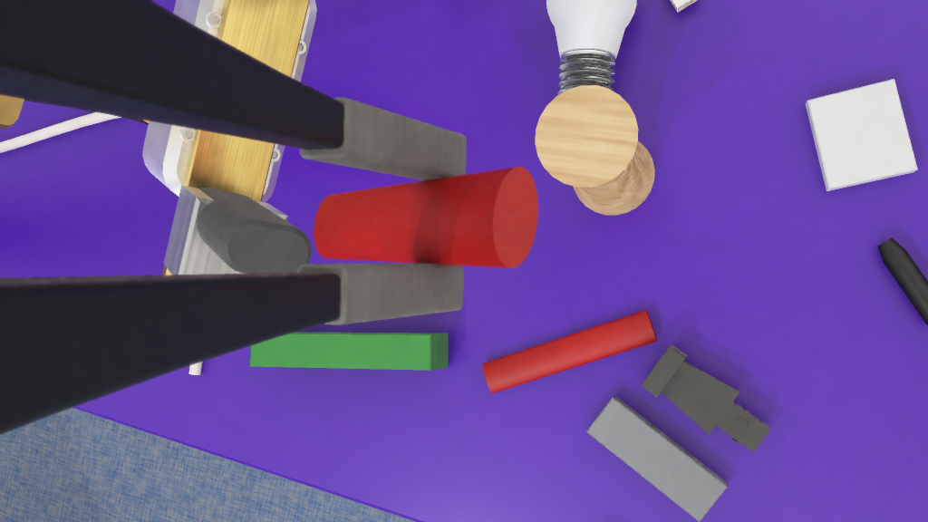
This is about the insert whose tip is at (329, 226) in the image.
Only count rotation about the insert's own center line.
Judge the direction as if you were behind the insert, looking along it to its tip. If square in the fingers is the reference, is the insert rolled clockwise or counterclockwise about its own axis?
Clockwise

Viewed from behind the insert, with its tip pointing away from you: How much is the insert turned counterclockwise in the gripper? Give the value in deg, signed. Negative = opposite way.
-5.7

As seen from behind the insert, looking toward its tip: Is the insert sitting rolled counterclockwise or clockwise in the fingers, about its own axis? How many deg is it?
Clockwise, 5.7°

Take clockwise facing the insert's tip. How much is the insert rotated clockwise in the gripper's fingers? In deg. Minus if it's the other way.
-5.7
